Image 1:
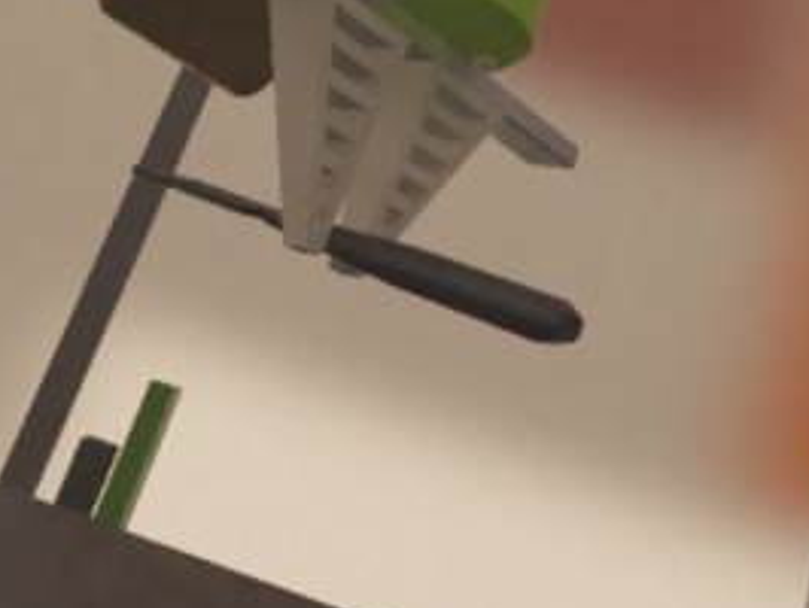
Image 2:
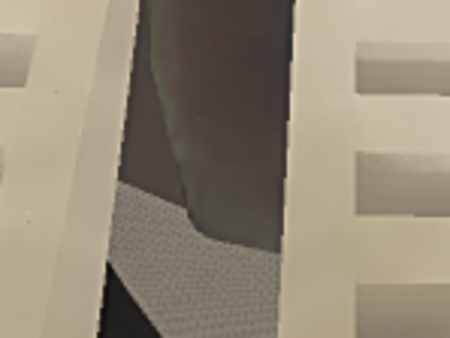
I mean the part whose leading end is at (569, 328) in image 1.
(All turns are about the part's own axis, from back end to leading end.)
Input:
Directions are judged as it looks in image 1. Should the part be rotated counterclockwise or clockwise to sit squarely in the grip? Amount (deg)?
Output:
clockwise, 10.8°
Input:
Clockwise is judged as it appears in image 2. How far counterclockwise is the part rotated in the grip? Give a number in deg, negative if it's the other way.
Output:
-10.8
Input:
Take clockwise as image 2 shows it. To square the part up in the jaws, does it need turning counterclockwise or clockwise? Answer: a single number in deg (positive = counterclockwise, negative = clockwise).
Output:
10.8
